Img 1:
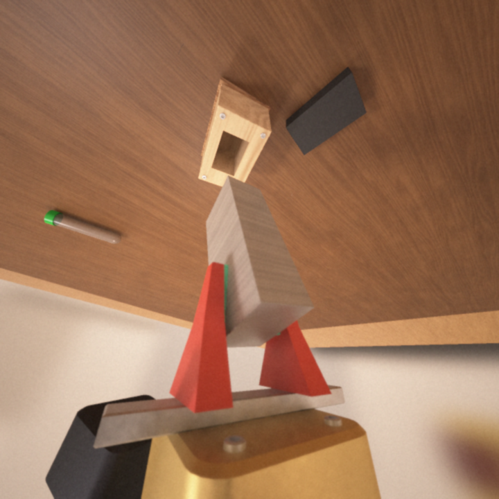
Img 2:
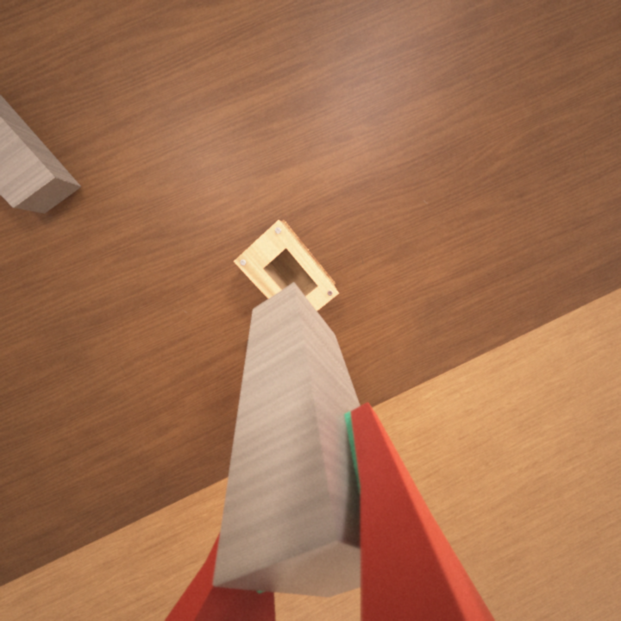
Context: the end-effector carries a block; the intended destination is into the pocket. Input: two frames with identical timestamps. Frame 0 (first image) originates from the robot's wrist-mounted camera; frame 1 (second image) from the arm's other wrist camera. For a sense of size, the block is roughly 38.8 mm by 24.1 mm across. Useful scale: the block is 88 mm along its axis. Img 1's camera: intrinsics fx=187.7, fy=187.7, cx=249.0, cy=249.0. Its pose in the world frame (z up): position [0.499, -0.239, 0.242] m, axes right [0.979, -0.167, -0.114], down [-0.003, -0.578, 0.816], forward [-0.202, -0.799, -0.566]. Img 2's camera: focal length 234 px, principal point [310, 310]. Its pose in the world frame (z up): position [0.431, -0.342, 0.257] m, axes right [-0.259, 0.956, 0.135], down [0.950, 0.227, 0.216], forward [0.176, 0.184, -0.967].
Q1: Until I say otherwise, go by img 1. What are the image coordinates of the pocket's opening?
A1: [229, 155]
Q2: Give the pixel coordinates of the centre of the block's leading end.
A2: [231, 206]
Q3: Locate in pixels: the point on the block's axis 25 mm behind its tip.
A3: [237, 228]
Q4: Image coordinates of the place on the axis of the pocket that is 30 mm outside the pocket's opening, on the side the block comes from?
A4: [227, 175]
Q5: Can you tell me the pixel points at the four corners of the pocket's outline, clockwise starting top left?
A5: [223, 130], [249, 142], [233, 176], [211, 167]
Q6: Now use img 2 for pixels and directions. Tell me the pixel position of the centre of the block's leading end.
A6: [296, 322]
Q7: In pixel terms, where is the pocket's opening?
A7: [290, 277]
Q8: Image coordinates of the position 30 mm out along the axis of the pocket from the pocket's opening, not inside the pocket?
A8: [288, 285]
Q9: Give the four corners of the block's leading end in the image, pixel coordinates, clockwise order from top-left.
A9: [252, 308], [294, 281], [334, 334], [298, 355]
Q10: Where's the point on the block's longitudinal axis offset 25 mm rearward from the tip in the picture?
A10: [301, 356]
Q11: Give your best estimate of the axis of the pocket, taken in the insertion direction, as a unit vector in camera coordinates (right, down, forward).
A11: [-0.03, -0.31, 0.95]
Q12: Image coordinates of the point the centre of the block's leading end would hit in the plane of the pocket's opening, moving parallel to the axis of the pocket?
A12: [299, 289]
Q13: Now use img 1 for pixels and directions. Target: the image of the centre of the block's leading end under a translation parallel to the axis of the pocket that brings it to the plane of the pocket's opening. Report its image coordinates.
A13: [234, 145]
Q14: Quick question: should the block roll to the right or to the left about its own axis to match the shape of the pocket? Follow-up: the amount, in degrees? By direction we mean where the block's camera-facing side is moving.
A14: 6 degrees left
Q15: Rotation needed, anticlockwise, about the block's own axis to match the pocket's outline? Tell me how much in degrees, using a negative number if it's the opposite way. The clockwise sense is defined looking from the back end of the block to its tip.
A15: +6
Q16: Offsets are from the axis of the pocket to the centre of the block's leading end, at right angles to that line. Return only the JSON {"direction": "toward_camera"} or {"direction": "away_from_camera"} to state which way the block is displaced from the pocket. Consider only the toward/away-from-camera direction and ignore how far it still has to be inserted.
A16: {"direction": "toward_camera"}
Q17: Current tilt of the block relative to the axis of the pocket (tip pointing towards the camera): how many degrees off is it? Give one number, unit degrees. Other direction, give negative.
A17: -13
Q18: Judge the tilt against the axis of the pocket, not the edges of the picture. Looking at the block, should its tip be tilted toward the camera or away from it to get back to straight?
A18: toward
